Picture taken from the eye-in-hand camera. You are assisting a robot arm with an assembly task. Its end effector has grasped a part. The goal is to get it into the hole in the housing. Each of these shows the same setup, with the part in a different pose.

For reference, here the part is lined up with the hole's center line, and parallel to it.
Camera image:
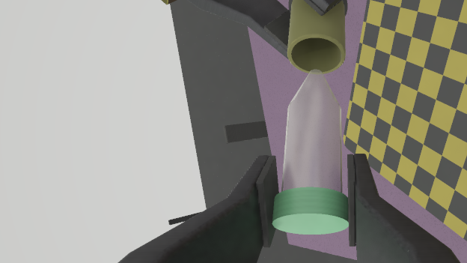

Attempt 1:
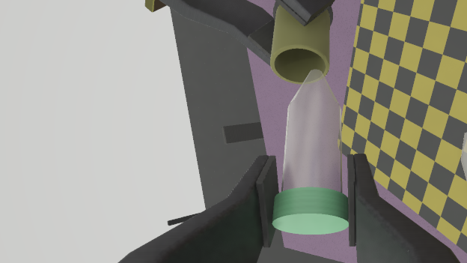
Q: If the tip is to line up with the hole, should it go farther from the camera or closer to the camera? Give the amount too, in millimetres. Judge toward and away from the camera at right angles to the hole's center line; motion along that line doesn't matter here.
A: farther, 1.6 mm
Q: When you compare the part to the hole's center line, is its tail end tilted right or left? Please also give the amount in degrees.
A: 0°
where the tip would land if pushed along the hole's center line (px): [316, 65]

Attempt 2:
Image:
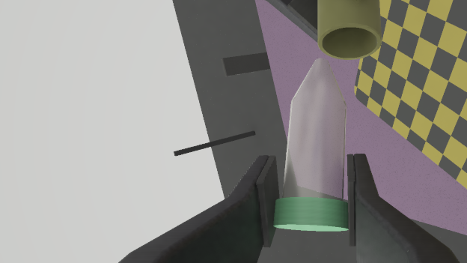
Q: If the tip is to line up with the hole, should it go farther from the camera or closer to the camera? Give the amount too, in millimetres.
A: closer, 3.4 mm
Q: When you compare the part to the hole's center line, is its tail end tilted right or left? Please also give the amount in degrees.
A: left, 3°
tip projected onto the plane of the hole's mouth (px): [321, 48]

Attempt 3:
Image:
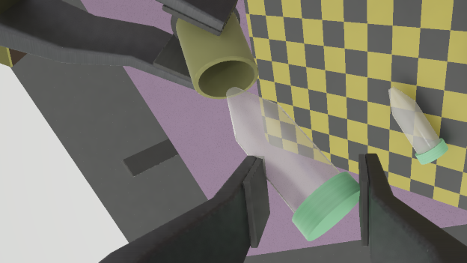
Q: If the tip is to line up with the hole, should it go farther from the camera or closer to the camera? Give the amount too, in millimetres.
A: closer, 2.9 mm
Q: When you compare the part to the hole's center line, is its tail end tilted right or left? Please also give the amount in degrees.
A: right, 17°
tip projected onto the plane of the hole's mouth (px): [229, 83]
